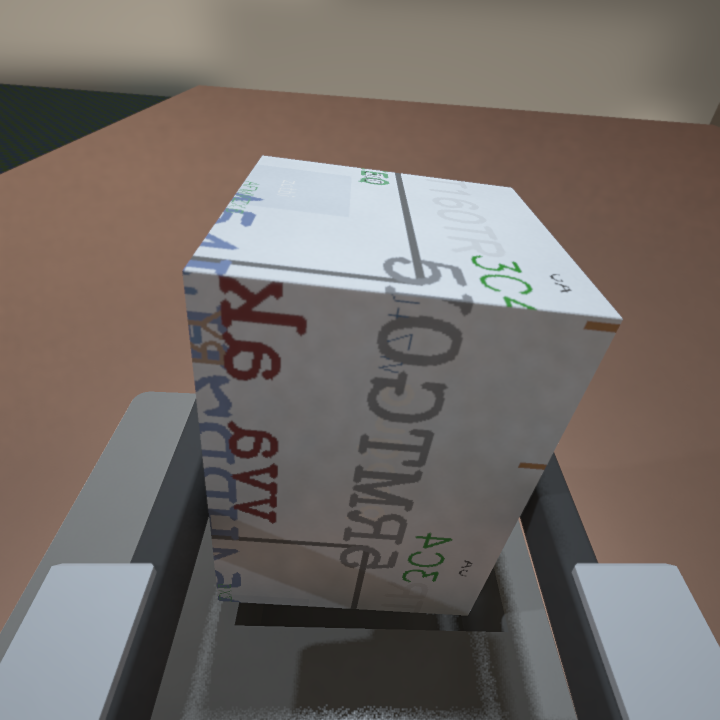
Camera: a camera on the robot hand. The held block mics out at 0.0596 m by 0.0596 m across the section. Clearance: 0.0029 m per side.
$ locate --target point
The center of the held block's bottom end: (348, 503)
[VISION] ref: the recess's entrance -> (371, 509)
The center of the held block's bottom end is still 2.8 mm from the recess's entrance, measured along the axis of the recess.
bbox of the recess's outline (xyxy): [234, 423, 508, 632]
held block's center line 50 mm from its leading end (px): (371, 366)
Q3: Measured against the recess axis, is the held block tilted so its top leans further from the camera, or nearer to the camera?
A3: further
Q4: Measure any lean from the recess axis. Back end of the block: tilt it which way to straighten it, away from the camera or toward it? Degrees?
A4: Toward the camera, 1.7°
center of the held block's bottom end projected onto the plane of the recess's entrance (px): (348, 508)
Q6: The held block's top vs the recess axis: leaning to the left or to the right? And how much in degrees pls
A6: right, 3.6 degrees
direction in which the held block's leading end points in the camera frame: [-0.12, 0.80, 0.58]
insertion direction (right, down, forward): [-0.06, 0.80, 0.60]
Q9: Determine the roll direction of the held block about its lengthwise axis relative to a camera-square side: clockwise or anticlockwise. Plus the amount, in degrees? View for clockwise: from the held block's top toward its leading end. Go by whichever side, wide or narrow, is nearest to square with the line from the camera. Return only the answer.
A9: anticlockwise, 6.8 degrees
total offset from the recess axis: 6.8 mm
